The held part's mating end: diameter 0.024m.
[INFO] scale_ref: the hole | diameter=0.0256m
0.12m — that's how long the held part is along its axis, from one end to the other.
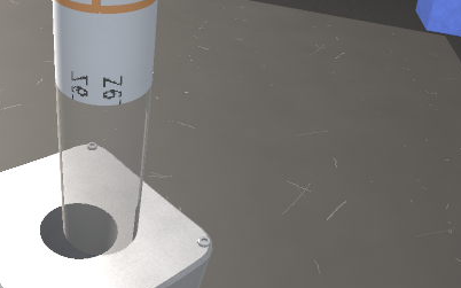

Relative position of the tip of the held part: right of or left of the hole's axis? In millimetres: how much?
7 mm right
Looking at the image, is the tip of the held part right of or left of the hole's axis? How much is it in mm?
7 mm right
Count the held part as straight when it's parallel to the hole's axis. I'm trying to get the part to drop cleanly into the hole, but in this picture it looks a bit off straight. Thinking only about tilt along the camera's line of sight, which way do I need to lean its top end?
Away from the camera
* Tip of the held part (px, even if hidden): (100, 228)
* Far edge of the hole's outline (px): (80, 203)
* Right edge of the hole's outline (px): (117, 231)
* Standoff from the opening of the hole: 2 mm
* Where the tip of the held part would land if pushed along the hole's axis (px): (100, 231)
